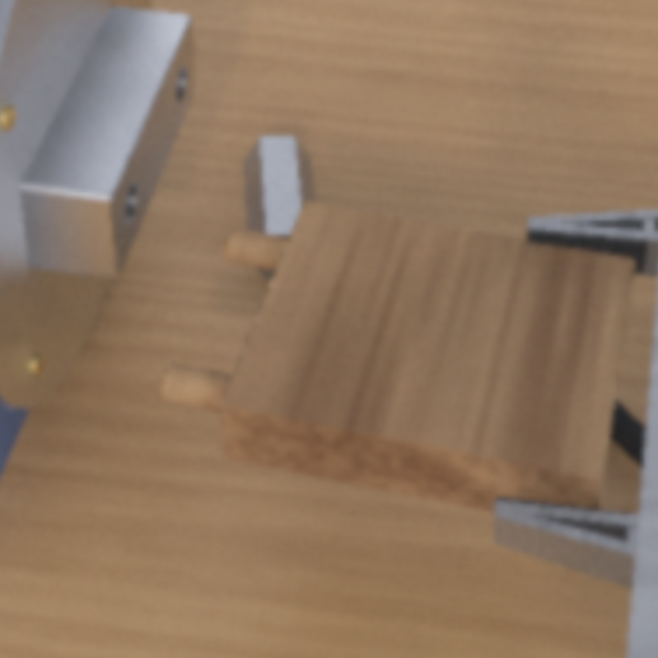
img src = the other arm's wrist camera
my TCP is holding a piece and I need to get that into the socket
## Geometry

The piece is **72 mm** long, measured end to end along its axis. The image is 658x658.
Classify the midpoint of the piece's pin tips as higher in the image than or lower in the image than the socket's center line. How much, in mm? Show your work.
Tip at (198, 309), socket at (157, 140)
Gap along the axis ≈ 12.7 mm
Pushed straight in, it lands at (125, 299)
Its miss has a component of 161.5 px toward the bottom of the picture
Scale that way ≈ 5.81 px/mm
Offset = 161.5 / 5.81 = 27.8 mm
So: Lower, 27.8 mm

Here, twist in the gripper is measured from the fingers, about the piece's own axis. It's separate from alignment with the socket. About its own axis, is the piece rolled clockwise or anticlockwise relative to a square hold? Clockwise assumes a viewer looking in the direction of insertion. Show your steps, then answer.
Across its tip, its midline runs from (159, 395) to (232, 233)
Square in the fingers, that would run from (161, 409) to (231, 218)
So it's rolled about 11° clockwise
So: Clockwise

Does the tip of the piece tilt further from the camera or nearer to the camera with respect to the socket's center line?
Further

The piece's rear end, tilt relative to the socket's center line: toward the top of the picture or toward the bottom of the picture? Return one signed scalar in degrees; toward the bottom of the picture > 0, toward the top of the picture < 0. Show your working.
Tip at (198, 309)
50 mm back along its center line: (486, 363)
If it were straight, that would be at (489, 350)
The difference has a component of 12.6 px toward the bottom of the picture
At about 6.09 px/mm, that's 12.6 / 6.09 = 2.1 mm
Its rear end leans asin(2.1 / 50) = 2° that way, so its tip points toward the top of the picture
So: 2

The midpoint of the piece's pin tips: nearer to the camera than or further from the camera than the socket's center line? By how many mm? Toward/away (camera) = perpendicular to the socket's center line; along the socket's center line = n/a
Can't tell exactly from this view: somewhere between 15.0 mm nearer and 3.0 mm nearer. I'd look again from closer, or from another side.
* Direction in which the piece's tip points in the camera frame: [-0.98, -0.15, 0.15]
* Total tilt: 4°
